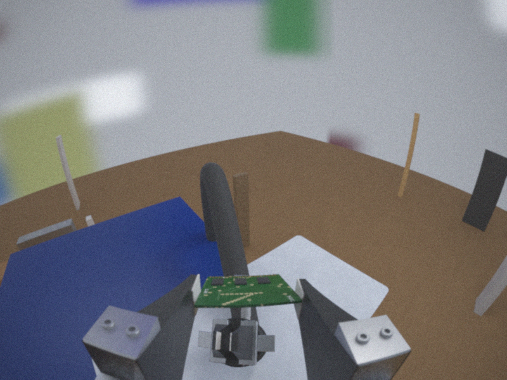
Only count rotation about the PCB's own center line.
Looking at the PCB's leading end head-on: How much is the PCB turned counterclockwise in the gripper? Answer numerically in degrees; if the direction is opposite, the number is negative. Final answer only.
-4

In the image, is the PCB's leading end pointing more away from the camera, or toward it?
Away

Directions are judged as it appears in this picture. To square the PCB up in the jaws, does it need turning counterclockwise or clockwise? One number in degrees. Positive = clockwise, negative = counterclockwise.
4
